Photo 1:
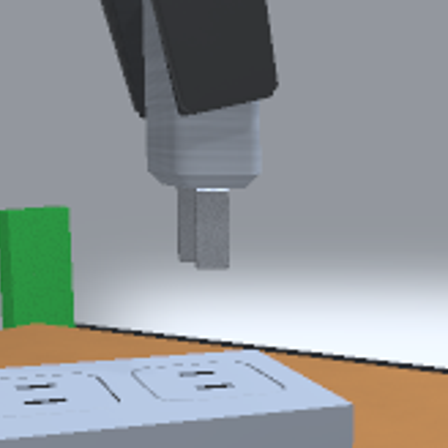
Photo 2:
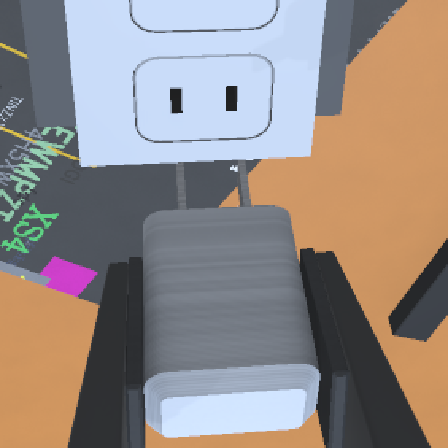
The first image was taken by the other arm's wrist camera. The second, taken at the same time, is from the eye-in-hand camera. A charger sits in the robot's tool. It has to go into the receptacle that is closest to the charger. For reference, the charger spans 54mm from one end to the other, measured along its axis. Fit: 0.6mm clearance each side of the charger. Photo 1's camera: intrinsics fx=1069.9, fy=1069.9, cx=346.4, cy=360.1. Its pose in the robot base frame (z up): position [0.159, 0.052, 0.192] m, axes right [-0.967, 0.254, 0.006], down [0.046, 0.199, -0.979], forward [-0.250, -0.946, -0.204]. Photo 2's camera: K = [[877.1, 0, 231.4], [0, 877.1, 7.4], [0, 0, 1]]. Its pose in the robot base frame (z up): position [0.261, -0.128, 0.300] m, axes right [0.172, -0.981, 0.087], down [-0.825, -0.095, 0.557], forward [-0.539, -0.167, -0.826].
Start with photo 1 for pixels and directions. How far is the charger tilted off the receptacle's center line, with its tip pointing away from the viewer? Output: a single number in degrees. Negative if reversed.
-0.2
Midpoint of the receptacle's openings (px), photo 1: [205, 379]
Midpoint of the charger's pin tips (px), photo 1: [203, 265]
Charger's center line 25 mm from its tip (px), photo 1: [201, 134]
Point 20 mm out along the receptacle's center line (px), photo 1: [203, 280]
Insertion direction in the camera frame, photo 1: [-0.01, 0.98, 0.20]
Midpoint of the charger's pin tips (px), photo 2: [210, 170]
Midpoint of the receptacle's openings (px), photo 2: [203, 99]
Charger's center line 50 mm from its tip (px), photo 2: [231, 391]
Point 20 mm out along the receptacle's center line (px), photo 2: [209, 160]
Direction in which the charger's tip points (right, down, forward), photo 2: [-0.09, -0.56, 0.82]
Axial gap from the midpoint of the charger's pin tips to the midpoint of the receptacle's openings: 2.3 cm
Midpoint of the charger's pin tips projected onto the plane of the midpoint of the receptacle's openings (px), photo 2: [203, 99]
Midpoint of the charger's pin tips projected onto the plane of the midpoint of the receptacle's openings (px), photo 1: [205, 379]
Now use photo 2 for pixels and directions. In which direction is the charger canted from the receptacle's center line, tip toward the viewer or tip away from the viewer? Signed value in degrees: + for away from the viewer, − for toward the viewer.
-0.3
